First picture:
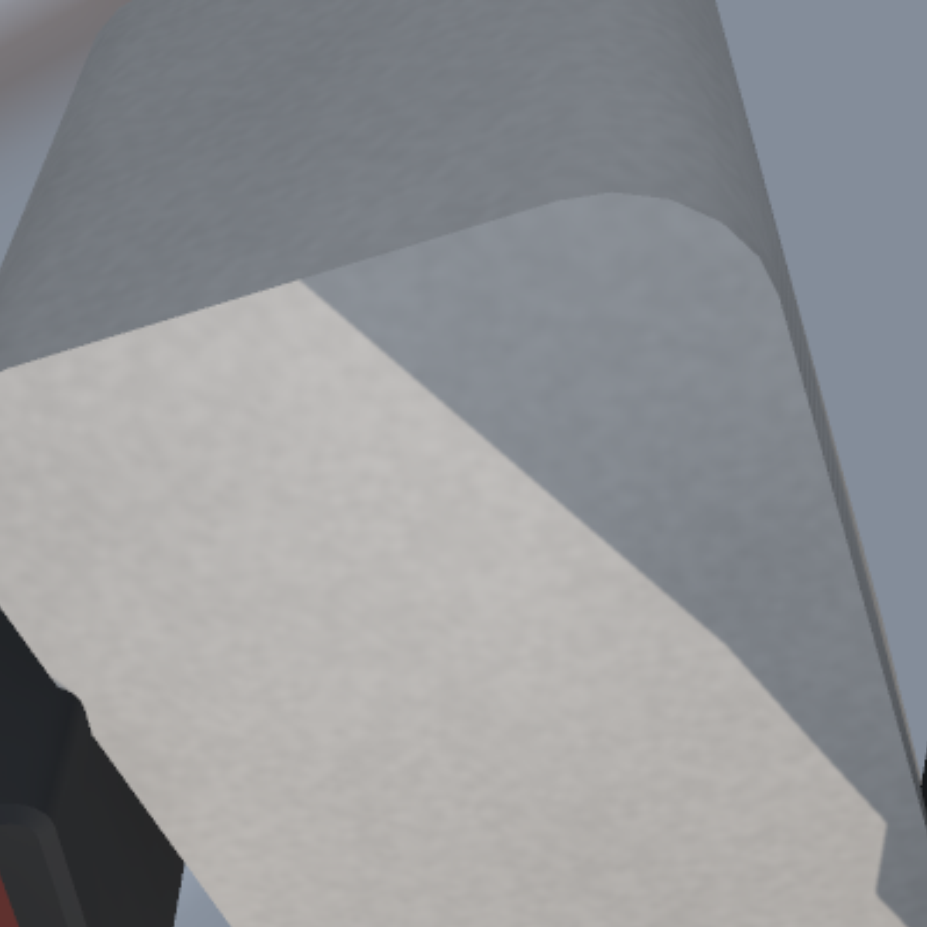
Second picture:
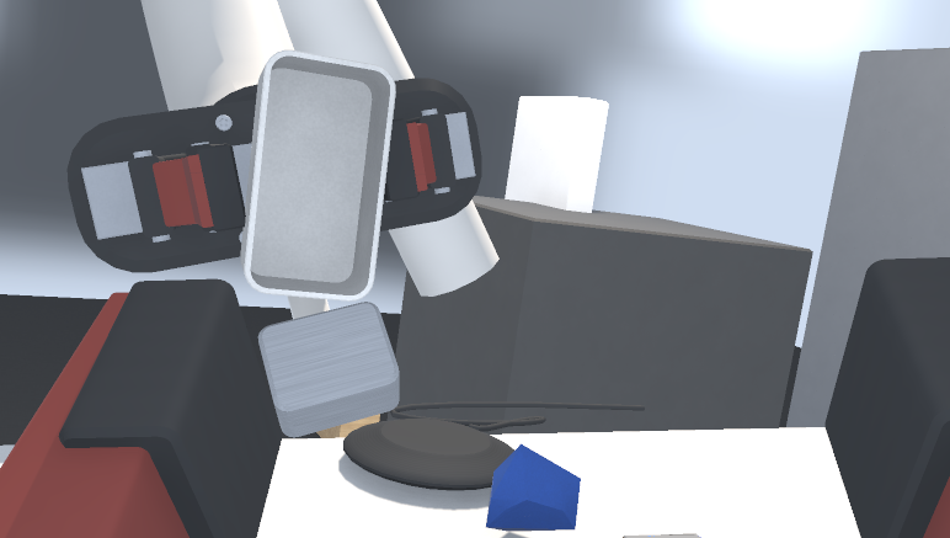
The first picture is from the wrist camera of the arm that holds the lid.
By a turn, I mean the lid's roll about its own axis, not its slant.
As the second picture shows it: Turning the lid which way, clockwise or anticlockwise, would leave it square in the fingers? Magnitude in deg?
Anticlockwise, 17°
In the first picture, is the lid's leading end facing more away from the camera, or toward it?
Away
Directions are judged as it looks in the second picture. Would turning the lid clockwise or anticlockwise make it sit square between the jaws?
Anticlockwise
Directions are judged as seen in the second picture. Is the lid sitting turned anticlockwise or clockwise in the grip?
Clockwise
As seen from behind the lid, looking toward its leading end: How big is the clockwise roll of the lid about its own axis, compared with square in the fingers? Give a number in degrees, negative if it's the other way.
-17
